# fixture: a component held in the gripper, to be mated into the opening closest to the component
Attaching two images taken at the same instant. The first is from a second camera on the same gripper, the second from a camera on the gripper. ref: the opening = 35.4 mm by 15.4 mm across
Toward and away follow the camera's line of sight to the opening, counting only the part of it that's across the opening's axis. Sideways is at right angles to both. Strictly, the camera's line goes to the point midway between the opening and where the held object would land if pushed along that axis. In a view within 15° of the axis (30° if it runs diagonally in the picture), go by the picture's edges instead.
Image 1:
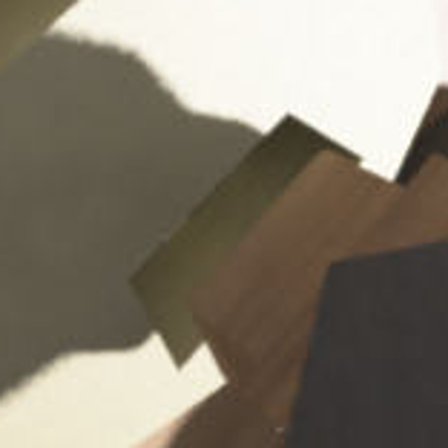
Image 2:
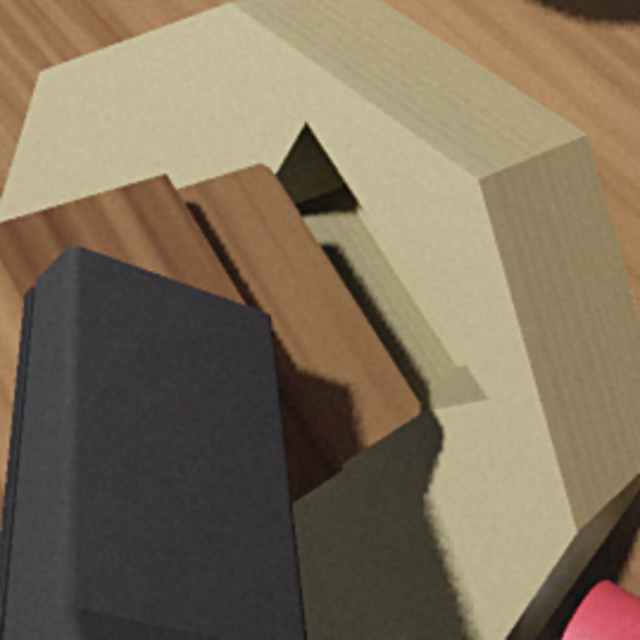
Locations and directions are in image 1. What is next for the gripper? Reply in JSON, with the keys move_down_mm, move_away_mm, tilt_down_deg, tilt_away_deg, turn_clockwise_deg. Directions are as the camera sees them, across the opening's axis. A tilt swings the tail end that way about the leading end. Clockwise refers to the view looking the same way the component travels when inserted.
{"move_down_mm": 0.0, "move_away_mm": 0.0, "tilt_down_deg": 0, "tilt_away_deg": 0, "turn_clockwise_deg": 0}
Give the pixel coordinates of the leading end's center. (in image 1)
(279, 248)
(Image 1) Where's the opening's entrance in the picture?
(245, 227)
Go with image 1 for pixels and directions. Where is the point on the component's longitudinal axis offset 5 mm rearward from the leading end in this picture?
(304, 263)
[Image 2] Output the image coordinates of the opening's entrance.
(349, 287)
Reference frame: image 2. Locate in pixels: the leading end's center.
(310, 305)
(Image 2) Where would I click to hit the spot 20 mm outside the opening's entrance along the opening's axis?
(234, 341)
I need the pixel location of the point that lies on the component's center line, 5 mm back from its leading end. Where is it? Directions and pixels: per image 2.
(282, 318)
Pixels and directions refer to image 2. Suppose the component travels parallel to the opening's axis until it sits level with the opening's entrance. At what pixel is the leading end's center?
(349, 287)
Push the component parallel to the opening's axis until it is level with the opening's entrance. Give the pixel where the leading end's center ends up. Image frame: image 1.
(245, 227)
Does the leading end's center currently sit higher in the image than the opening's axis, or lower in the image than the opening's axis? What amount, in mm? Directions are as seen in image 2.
0.0 mm
